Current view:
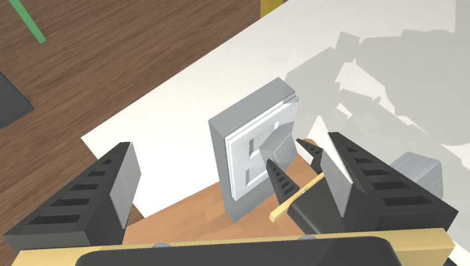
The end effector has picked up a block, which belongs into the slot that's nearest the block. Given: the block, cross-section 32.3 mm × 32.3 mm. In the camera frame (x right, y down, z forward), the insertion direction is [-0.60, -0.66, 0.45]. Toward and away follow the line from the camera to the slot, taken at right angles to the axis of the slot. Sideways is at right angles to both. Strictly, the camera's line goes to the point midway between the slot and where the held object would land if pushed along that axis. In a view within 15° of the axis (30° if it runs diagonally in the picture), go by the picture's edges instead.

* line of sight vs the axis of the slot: 68°
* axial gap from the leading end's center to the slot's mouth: 15.1 mm
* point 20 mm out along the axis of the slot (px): (275, 153)
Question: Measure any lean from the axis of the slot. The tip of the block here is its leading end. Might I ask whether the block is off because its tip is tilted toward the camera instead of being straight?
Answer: No
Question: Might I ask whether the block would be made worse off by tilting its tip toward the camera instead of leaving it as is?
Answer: No
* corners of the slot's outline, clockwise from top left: (250, 140), (277, 122), (274, 140), (250, 157)
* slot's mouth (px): (263, 140)
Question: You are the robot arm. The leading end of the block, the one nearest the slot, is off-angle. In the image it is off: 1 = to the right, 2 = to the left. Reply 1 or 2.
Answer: 2
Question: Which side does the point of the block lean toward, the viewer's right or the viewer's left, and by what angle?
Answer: The viewer's left, 25°
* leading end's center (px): (270, 149)
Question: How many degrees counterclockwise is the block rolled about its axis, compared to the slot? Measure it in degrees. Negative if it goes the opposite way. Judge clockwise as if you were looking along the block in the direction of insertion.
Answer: -1
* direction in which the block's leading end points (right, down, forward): [-0.71, -0.17, 0.68]
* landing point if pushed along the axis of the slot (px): (261, 139)
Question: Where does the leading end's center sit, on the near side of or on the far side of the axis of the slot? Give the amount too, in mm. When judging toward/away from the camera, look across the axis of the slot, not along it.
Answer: Unclear from this view: somewhere between 11.0 mm to the near side and 2.0 mm to the far side. A closer look or another angle would help.
